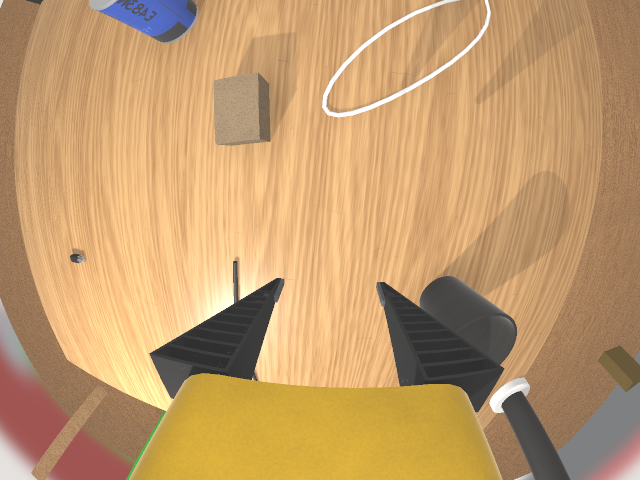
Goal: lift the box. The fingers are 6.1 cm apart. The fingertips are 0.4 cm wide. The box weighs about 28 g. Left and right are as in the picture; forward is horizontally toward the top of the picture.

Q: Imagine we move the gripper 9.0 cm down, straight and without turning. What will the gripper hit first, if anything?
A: Nothing
